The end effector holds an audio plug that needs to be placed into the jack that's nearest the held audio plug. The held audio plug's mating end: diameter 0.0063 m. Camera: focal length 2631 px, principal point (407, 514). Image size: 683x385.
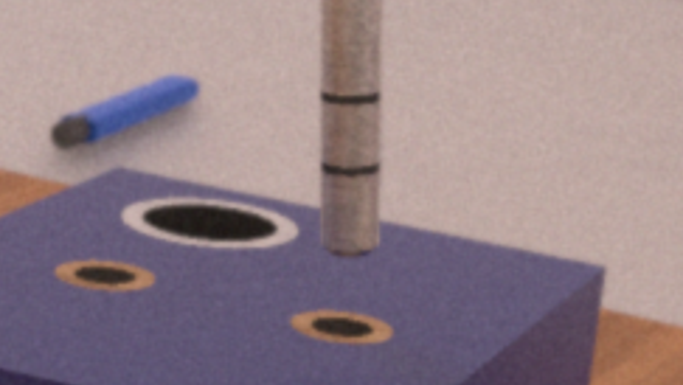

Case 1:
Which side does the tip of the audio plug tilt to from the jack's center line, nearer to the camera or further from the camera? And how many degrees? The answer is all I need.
0.2° further

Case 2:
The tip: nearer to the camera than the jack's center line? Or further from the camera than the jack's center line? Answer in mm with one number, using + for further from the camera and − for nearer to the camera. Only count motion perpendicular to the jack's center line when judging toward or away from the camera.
-2.0

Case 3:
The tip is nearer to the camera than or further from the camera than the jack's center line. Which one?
Nearer

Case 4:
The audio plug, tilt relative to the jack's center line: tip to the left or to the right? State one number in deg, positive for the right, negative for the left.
5.6

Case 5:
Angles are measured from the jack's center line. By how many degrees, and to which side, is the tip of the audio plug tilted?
5.6° to the right
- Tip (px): (349, 251)
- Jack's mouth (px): (341, 327)
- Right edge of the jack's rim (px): (373, 330)
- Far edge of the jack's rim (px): (342, 317)
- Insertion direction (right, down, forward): [-0.11, 0.93, 0.36]
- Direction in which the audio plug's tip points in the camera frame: [-0.01, 0.93, 0.37]
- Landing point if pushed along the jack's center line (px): (341, 332)
